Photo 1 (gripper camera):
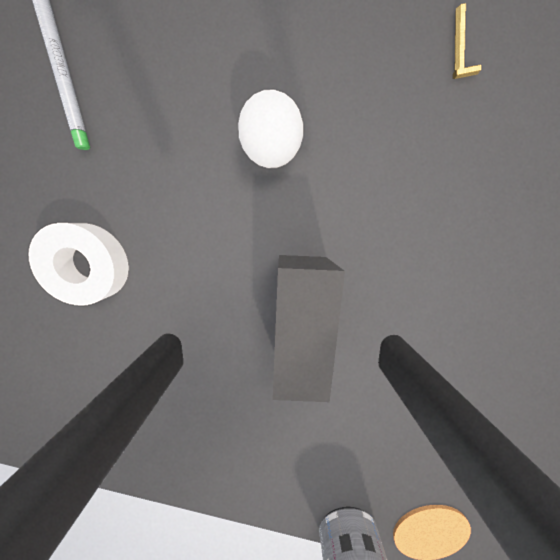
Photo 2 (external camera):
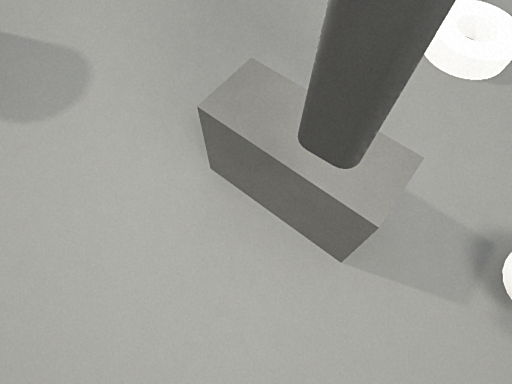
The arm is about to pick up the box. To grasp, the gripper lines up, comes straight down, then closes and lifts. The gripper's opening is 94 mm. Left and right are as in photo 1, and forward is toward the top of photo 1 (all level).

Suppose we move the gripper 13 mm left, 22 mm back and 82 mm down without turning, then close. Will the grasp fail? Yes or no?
Yes

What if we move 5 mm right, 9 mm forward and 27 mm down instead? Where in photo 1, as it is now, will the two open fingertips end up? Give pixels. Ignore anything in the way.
(209, 313) and (369, 314)

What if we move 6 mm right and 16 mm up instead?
(180, 373) and (409, 374)

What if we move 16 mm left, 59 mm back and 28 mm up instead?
(132, 511) and (353, 513)

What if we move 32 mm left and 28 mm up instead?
(59, 395) and (321, 397)
